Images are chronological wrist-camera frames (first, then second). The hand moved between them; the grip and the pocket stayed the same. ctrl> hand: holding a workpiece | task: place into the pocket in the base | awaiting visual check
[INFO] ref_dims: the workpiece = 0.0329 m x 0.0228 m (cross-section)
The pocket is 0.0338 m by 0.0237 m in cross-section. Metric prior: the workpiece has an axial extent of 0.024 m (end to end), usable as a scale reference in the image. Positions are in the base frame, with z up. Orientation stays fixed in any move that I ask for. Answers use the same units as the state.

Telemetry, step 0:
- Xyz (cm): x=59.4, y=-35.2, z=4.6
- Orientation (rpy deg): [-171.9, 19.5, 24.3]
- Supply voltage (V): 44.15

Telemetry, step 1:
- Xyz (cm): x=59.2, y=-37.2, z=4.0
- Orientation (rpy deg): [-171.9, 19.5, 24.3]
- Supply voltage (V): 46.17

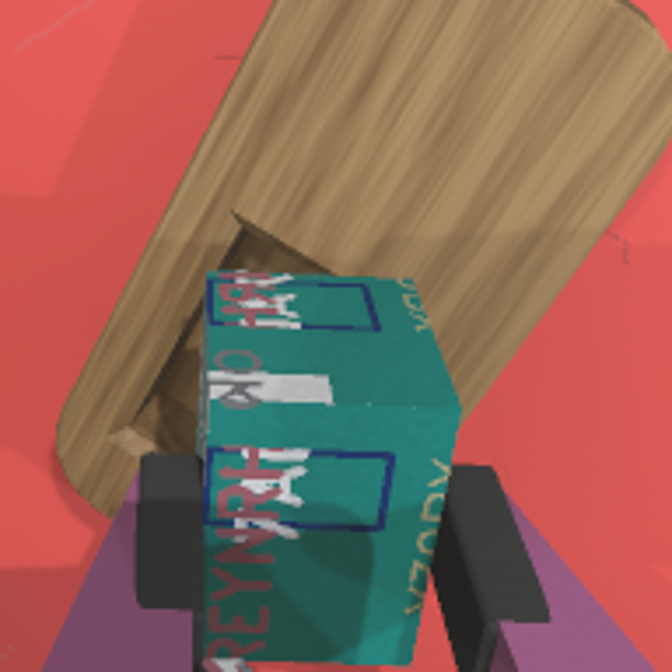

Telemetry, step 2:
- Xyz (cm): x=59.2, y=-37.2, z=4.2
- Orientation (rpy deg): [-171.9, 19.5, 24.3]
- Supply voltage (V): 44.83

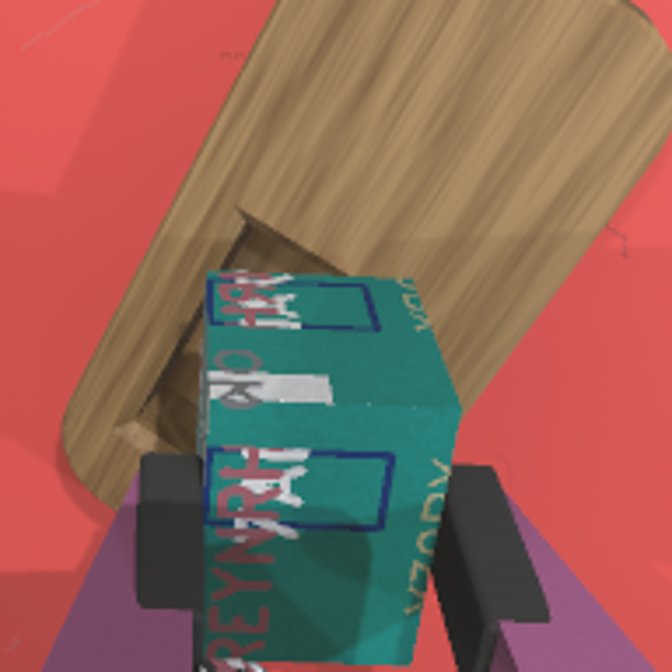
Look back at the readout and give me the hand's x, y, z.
x=59.2, y=-37.2, z=4.2
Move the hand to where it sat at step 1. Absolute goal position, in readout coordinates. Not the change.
x=59.2, y=-37.2, z=4.0
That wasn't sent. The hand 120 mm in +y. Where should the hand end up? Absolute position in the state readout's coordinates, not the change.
x=59.2, y=-25.2, z=4.2
